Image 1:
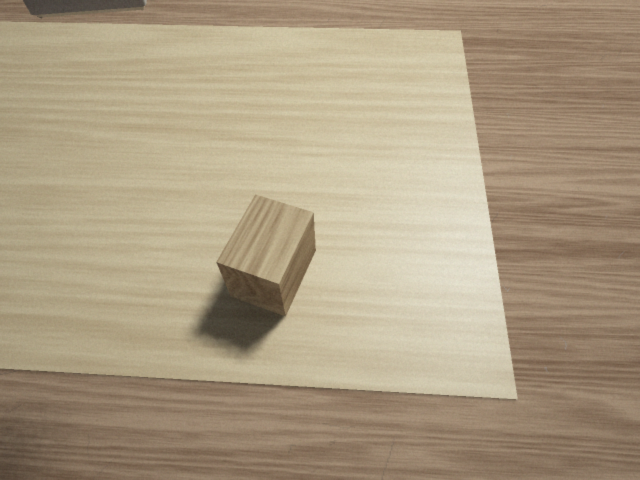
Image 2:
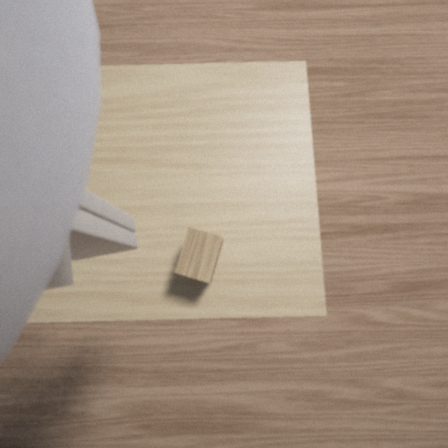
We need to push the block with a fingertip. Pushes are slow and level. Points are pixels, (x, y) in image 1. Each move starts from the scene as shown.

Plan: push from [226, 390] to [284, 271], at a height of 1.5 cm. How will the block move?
It slides, and turns counterclockwise by about 30° (seen from above).

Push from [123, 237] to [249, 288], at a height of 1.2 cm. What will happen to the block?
It slides, and turns counterclockwise by about 50° (seen from above).

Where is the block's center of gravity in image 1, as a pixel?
[270, 255]
